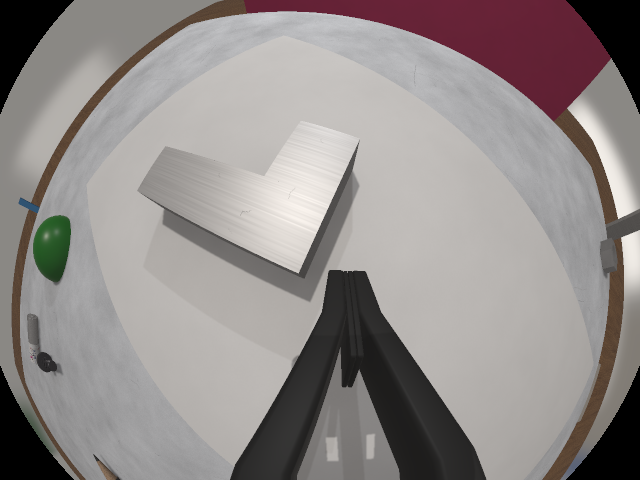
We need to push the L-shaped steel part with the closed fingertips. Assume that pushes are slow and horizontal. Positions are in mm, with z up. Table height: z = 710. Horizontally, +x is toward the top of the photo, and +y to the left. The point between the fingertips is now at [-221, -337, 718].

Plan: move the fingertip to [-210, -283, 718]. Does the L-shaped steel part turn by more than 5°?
Yes

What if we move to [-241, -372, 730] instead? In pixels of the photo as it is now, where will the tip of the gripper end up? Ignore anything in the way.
[434, 335]
